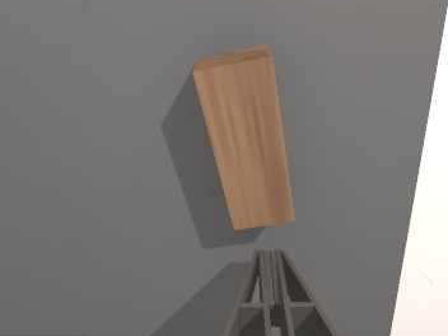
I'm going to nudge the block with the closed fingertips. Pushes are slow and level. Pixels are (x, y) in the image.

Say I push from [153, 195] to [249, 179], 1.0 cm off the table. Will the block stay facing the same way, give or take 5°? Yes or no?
No
